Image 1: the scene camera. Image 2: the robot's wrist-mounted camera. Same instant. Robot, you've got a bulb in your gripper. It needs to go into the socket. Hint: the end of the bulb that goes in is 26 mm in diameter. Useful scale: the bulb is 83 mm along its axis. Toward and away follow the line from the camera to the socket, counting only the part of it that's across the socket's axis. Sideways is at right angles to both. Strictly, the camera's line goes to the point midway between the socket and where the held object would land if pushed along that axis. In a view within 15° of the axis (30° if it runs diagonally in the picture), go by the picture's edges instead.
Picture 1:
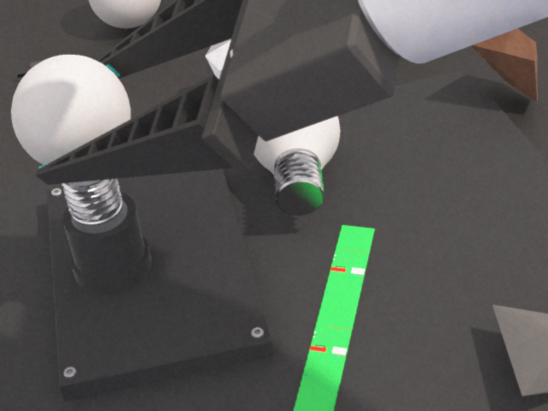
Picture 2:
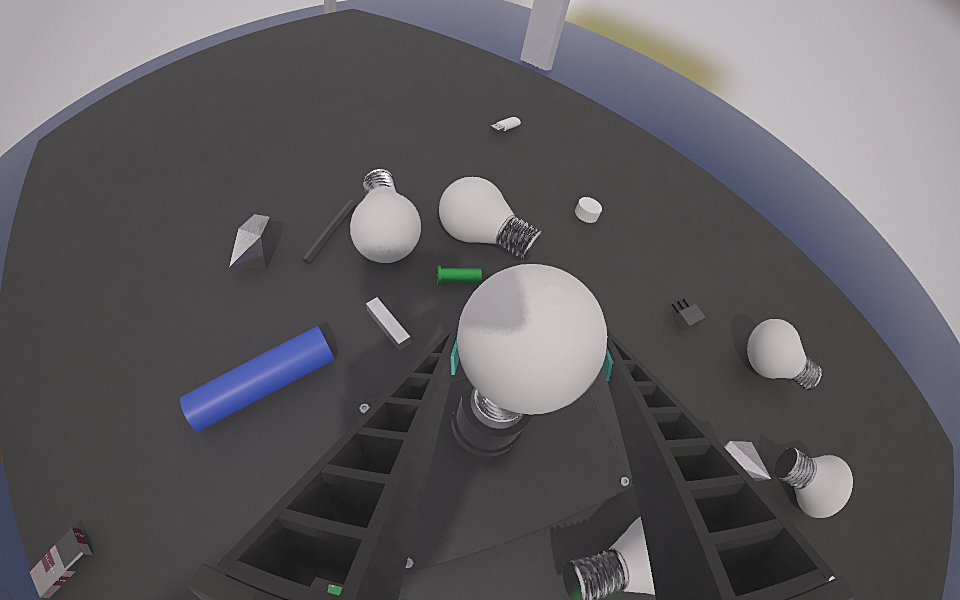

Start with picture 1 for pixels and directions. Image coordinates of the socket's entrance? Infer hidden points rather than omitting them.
[99, 213]
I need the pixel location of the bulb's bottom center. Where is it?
[96, 208]
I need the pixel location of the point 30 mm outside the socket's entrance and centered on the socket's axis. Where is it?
[87, 166]
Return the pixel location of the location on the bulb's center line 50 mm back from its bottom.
[75, 126]
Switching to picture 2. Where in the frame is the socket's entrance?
[498, 401]
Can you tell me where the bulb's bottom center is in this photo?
[500, 398]
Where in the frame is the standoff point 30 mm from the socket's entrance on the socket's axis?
[512, 376]
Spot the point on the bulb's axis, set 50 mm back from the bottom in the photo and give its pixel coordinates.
[526, 348]
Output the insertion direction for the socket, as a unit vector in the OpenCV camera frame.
[-0.15, 0.57, 0.80]
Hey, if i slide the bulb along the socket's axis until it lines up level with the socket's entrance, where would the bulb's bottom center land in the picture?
[498, 400]
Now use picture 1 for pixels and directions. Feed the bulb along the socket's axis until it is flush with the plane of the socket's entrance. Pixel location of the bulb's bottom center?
[98, 213]
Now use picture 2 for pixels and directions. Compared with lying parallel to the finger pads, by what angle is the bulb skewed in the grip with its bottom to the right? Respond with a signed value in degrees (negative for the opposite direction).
-11
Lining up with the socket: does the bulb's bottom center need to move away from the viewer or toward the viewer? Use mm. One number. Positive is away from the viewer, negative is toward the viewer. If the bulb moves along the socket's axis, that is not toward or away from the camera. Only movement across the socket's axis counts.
-0.6
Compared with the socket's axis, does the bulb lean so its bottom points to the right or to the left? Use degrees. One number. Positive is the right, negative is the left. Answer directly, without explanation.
0
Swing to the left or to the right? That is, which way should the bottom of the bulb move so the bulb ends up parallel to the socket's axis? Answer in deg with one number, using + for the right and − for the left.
0
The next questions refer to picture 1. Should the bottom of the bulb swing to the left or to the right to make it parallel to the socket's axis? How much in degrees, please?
0 degrees
